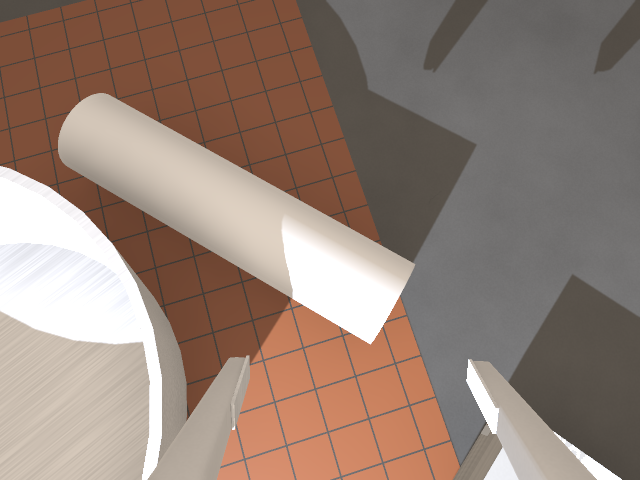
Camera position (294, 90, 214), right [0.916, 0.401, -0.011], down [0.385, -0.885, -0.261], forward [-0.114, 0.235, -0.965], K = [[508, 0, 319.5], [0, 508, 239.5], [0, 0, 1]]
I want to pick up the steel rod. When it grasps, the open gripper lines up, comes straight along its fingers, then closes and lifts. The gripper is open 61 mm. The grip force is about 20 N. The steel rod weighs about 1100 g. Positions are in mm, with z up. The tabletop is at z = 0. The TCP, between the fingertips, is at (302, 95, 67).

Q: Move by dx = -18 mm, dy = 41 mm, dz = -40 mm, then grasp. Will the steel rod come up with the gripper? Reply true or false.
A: false
